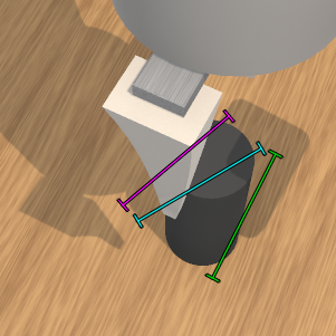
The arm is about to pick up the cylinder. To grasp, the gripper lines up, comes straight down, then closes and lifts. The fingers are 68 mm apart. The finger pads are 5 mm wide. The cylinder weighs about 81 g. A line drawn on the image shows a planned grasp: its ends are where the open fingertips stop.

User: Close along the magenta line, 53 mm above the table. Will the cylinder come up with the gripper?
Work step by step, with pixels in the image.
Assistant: Open fingertips: (123, 205) and (229, 116)
Way in: clear.
The fingers overlap it by 27 mm from their tips.
They meet a corner or a slope.
That's too steep for friction to hold.
Answer: No
